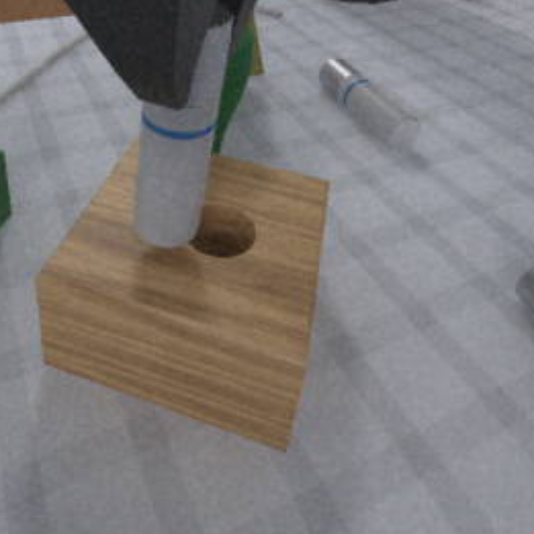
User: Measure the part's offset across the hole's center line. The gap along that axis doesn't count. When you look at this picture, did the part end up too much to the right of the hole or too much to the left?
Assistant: left
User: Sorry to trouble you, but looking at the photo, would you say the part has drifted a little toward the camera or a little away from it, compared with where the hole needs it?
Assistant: toward
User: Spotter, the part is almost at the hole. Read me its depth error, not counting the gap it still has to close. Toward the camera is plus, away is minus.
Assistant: +6.5 mm
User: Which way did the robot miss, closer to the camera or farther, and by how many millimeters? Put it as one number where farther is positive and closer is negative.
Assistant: -6.5 mm
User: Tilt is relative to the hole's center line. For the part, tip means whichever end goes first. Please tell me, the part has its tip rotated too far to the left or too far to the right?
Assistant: Too far to the left.
